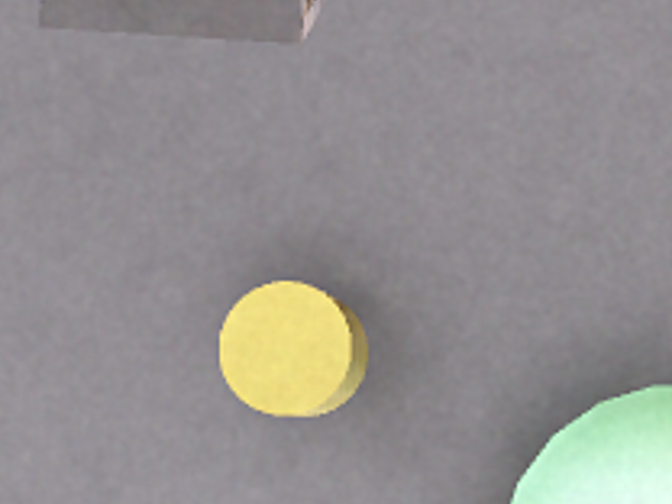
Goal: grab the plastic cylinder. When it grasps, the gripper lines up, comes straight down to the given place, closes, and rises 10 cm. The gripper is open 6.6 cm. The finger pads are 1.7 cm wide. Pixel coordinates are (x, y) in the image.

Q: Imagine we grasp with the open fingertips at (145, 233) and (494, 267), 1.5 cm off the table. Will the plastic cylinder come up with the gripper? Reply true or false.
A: false
